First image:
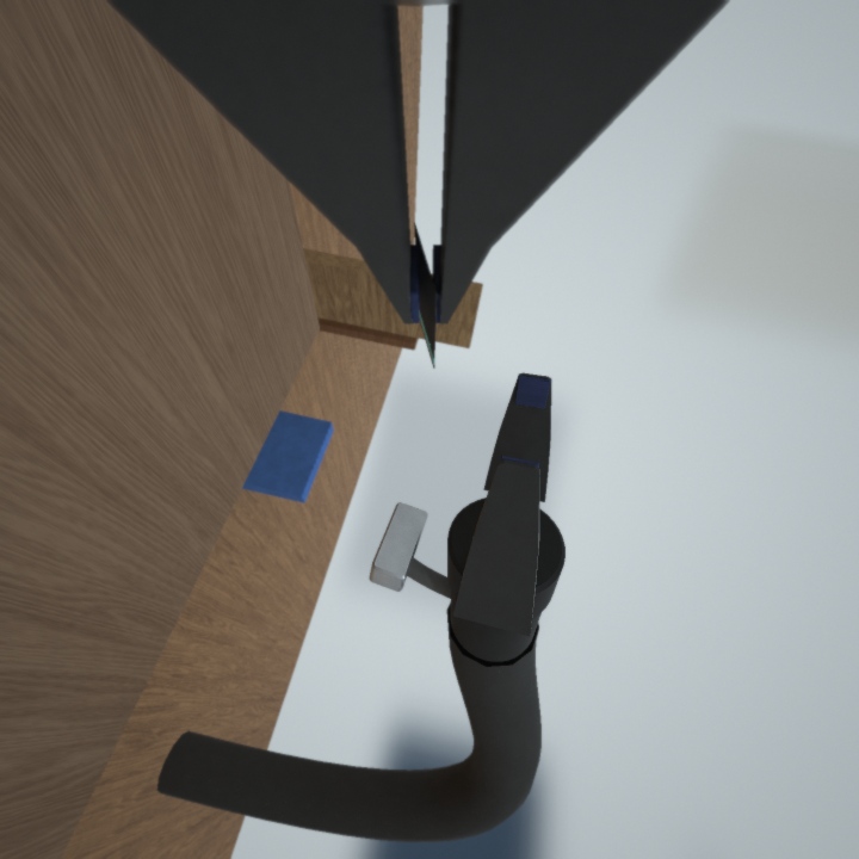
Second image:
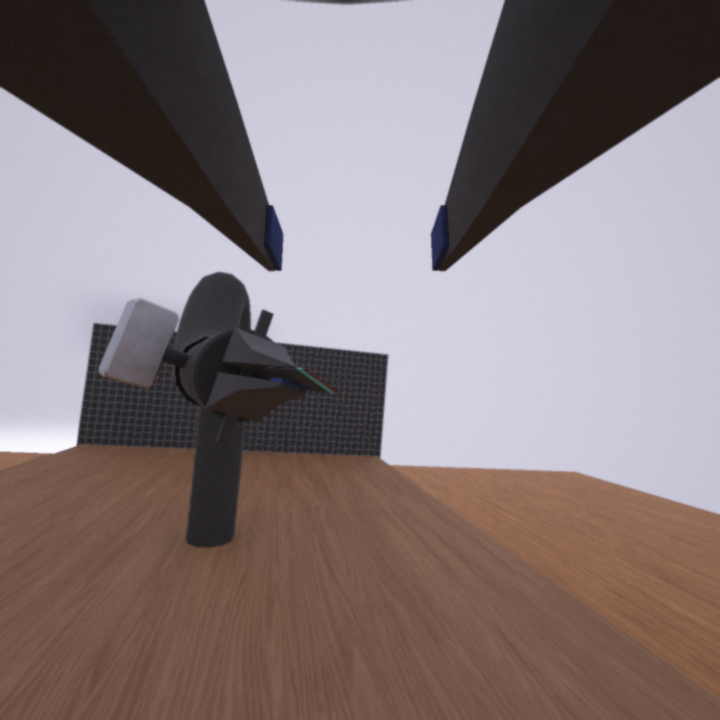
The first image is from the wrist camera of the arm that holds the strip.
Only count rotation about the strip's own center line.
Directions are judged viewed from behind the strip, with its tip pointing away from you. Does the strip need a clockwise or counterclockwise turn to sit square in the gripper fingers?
Clockwise
